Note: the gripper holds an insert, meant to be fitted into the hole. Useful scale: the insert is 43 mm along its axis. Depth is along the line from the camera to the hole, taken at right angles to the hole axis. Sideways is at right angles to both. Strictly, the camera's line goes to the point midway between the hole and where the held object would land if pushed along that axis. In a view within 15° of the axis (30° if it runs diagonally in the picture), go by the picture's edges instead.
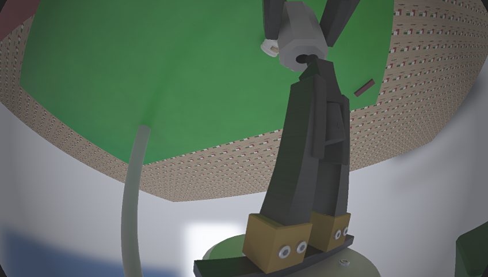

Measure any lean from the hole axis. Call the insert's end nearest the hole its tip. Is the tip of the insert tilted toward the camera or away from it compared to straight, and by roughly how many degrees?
Toward the camera, 3.5°

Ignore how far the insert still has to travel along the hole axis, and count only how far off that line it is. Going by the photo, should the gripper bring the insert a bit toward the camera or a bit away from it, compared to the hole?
A bit away from the camera, 3.2 mm.

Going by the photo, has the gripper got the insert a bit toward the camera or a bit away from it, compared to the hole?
A bit toward the camera, 3.2 mm.

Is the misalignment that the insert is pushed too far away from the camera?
No

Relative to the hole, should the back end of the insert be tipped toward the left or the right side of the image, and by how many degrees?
Toward the left side, 3.1 degrees

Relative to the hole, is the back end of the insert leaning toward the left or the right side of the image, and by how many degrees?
Toward the right side, 3.1 degrees

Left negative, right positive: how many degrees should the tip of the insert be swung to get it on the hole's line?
3.1°

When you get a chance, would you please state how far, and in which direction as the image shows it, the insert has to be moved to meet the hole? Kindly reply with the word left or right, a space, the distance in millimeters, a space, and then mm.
left 4.6 mm

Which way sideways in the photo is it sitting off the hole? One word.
right
